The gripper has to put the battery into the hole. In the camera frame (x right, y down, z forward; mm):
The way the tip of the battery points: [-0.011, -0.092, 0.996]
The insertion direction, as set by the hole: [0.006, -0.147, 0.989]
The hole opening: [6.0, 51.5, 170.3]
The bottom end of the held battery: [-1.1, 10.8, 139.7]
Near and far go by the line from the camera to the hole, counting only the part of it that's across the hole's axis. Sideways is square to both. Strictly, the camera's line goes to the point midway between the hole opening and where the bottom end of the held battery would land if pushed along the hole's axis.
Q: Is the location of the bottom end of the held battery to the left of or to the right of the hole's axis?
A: Left
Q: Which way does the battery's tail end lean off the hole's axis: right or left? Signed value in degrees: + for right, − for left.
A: 1
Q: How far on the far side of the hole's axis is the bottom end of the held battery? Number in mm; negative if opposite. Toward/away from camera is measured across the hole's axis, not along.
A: -45
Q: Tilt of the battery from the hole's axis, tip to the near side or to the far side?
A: Far side
